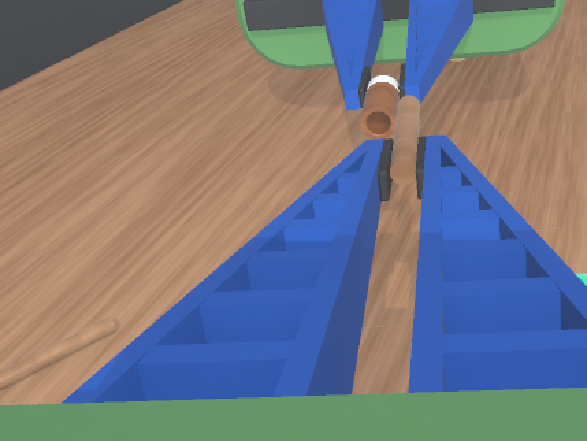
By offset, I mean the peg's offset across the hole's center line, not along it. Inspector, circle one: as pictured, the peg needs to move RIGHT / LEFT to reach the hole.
Left

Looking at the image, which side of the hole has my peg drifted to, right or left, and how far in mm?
Right, 7 mm

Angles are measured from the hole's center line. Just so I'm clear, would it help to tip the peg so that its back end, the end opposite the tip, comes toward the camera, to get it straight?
No

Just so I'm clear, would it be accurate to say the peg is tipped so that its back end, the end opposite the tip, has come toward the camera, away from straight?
Yes

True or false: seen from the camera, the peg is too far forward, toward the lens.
True

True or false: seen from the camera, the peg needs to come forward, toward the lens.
False
